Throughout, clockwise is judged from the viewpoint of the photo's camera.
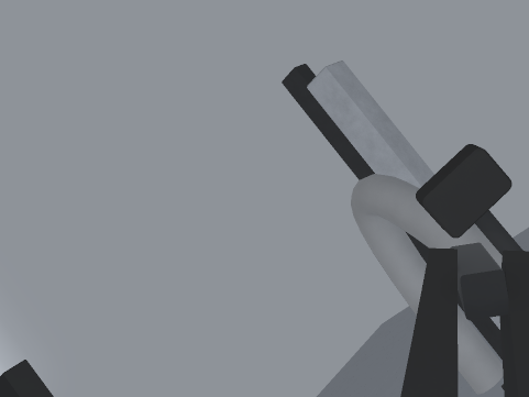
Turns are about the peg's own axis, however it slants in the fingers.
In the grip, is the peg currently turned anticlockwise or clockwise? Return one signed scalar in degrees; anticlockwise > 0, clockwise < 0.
10.1
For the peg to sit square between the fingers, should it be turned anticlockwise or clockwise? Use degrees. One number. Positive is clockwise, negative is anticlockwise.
10.1
